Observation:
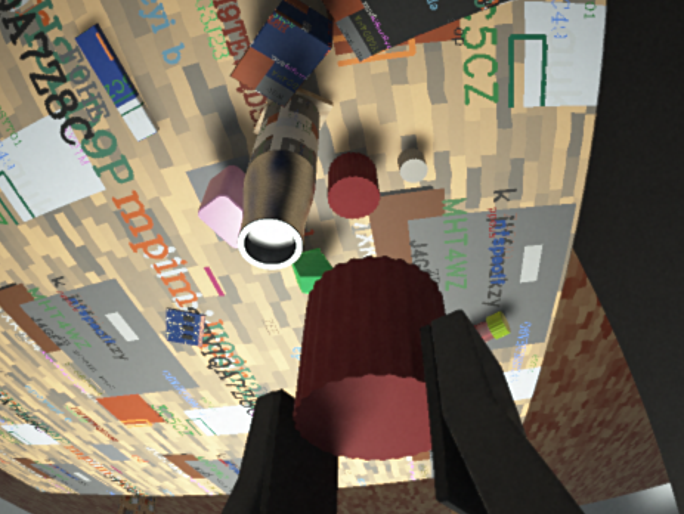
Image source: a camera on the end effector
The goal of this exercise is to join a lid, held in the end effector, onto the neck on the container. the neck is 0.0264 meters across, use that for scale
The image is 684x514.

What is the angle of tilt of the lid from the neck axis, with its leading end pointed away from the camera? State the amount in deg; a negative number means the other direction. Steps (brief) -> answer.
If it were straight, the lid would be seen about 49° from end-on
It's seen about 45° from end-on
Its tail end leans 49 - 45 = 4° nearer to the camera, so its leading end points further from the camera
Answer: 4
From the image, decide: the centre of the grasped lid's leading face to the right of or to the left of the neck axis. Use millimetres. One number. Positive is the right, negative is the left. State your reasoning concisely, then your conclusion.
Leading end at [375, 309], neck at [269, 245]
Gap along the axis ≈ 65.1 mm
Pushed straight on, it lands at [362, 169]
Its miss has a component of 87.7 px to the right
Scale that way ≈ 2.72 px/mm
Offset = 87.7 / 2.72 = 32.2 mm
Answer: 32.2
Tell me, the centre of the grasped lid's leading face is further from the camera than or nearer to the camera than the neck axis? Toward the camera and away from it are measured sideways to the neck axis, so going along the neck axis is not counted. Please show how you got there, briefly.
Leading end at [375, 309], neck at [269, 245]
Gap along the axis ≈ 65.1 mm
Pushed straight on, it lands at [362, 169]
Its miss has a component of 80.9 px nearer to the camera
Scale that way ≈ 2.18 px/mm
Offset = 80.9 / 2.18 = 37.1 mm
Answer: Nearer
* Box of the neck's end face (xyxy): [238, 220, 301, 268]
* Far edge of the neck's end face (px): [270, 268]
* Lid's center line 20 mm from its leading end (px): [376, 376]
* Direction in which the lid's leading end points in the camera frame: [0.01, -0.76, 0.65]
